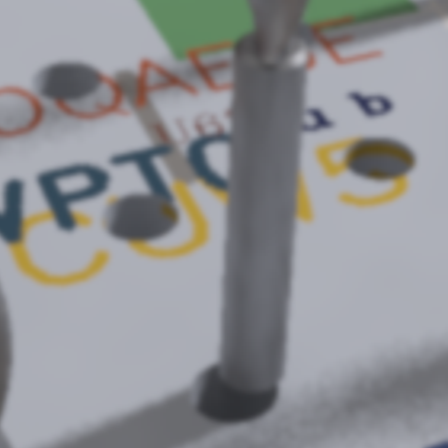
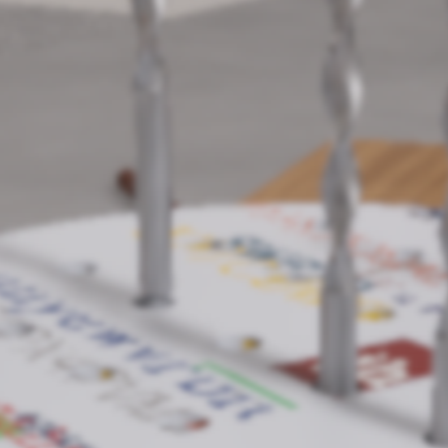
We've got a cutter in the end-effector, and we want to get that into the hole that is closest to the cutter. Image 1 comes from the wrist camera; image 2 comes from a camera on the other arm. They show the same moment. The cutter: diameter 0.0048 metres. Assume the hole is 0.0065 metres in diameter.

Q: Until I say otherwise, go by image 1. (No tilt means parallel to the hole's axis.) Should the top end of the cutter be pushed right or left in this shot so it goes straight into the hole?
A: Left.
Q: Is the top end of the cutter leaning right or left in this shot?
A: Right.
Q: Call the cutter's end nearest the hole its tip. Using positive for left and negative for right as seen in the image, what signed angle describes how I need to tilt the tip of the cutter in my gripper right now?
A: -2.5°
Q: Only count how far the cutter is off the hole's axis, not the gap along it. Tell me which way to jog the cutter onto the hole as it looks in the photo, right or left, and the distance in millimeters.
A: Left, 1.3 millimeters
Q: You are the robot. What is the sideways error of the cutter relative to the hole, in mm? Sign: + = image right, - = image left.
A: +1.3 mm
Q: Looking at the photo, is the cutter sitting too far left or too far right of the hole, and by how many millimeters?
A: Too far right, 1.3 mm
